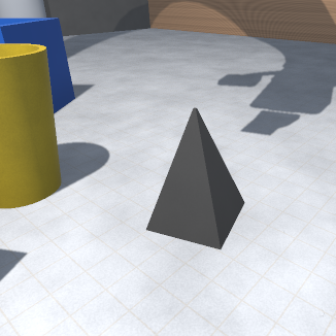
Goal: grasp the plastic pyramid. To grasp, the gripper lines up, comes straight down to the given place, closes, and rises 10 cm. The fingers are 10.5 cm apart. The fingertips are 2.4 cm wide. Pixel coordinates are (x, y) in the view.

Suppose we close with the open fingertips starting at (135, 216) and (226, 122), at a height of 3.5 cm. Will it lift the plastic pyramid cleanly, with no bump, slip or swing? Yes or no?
Yes
